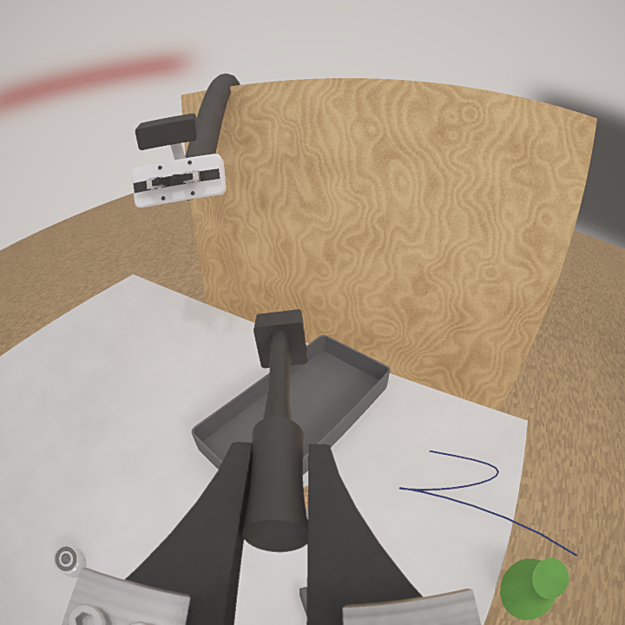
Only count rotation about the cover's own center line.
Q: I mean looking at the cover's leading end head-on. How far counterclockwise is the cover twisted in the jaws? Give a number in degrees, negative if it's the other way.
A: -6
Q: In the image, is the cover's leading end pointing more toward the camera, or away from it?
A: Away
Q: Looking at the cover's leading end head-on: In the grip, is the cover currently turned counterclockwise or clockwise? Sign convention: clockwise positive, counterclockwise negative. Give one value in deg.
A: 6
